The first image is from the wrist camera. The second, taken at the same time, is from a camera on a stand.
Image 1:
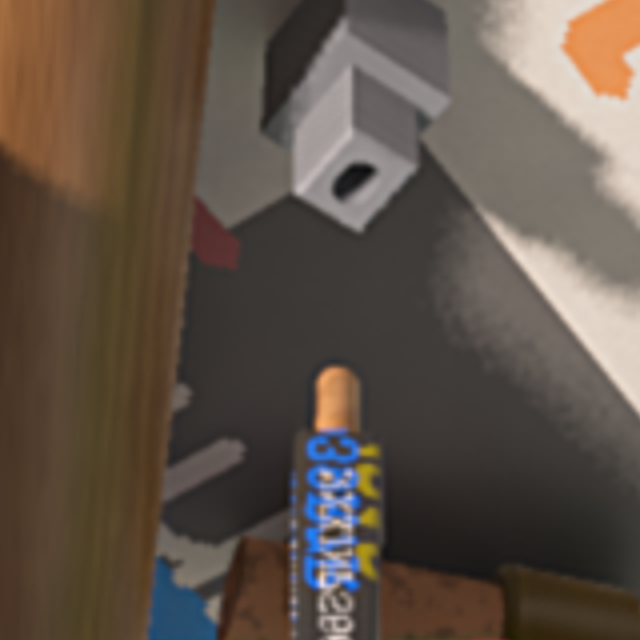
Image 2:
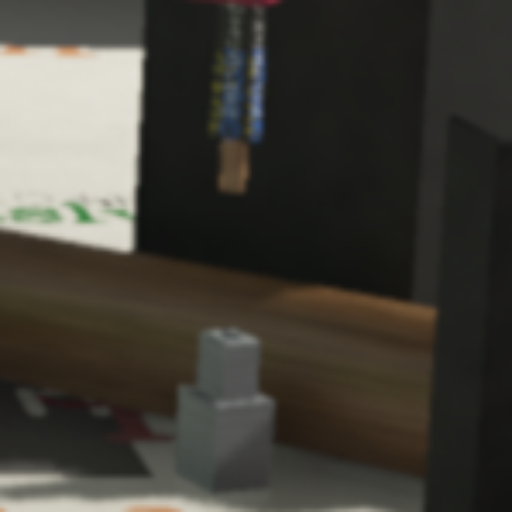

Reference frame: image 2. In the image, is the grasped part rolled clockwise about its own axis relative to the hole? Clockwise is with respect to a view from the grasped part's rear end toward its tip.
no
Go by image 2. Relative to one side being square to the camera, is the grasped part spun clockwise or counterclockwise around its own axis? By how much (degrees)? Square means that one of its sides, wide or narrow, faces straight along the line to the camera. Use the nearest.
Can't tell exactly from this view: probably between 34 degrees clockwise and 30 degrees counterclockwise. I'd look again from closer, or from another side.
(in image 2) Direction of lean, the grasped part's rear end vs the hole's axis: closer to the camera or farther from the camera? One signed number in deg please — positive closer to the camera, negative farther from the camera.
0
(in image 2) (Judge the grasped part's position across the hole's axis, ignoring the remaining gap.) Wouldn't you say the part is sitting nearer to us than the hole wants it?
No
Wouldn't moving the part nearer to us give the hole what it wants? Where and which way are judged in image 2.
Yes
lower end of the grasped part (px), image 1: [337, 388]
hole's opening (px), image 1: [355, 183]
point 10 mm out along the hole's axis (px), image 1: [355, 261]
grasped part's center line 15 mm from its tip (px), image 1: [336, 540]
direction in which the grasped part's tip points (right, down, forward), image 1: [-0.03, -0.62, 0.78]
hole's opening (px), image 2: [230, 335]
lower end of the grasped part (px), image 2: [232, 189]
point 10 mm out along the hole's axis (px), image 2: [233, 272]
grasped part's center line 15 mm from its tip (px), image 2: [237, 94]
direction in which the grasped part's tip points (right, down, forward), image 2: [-0.05, 0.99, 0.11]
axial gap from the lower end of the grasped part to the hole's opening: 23 mm
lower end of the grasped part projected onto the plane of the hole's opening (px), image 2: [223, 332]
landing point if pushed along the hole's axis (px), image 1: [339, 200]
